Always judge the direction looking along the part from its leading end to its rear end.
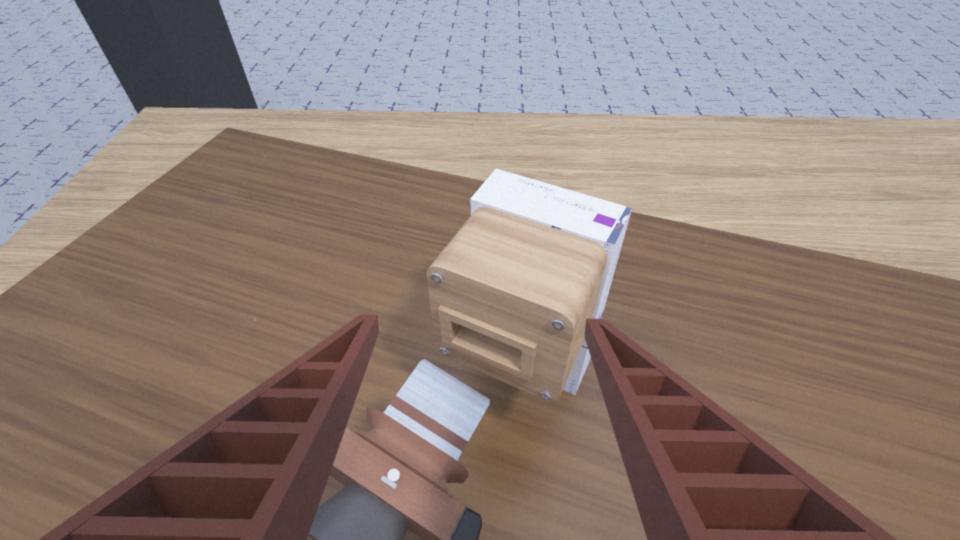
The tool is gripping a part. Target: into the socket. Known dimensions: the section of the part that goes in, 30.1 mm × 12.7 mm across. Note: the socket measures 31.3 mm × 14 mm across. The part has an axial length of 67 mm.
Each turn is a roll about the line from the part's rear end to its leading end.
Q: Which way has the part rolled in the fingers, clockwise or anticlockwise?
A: anticlockwise
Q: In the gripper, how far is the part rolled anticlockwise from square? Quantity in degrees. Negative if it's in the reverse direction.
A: 14
